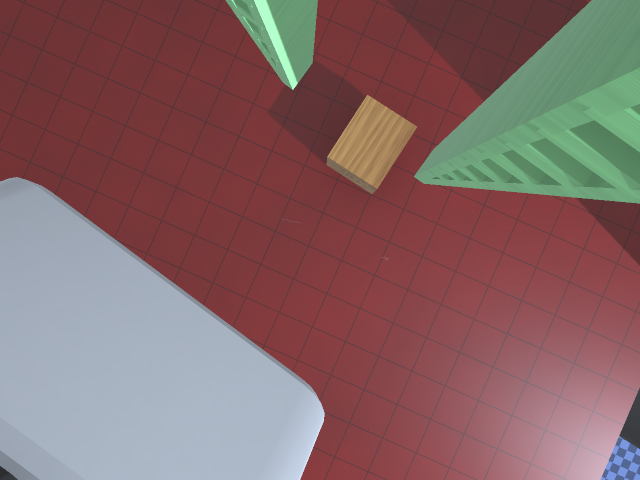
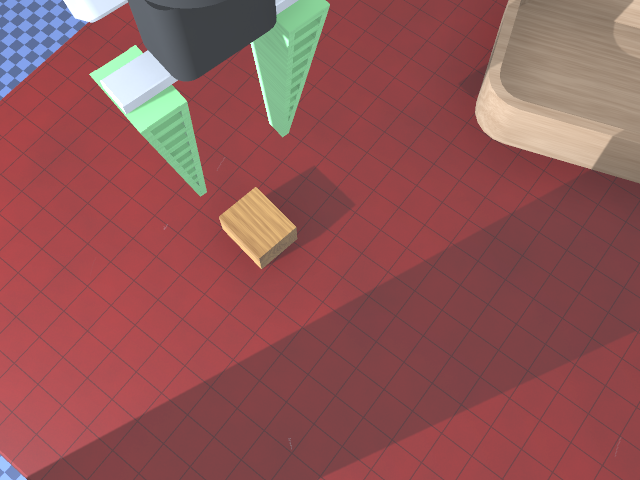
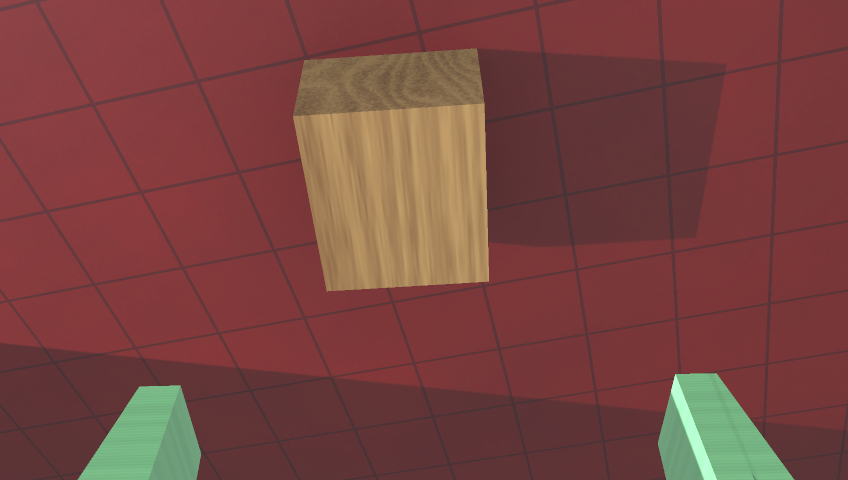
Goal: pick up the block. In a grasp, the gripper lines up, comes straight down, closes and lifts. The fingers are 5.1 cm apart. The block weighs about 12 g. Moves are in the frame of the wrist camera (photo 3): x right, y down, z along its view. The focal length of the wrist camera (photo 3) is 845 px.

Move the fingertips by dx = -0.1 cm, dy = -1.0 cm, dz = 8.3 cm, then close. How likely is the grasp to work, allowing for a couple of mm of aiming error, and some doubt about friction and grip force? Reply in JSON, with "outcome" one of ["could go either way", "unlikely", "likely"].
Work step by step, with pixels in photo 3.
Open fingertips: (296, 287) and (544, 281)
Their height above the table: 0.4 cm
Way in: clear.
Between the pads: nothing. They close 0.6 cm to the side of it.
Answer: {"outcome": "unlikely"}

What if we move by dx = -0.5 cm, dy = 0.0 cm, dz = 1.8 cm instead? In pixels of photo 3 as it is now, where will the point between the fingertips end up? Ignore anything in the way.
(391, 386)

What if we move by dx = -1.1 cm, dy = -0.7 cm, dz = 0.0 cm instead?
(326, 347)
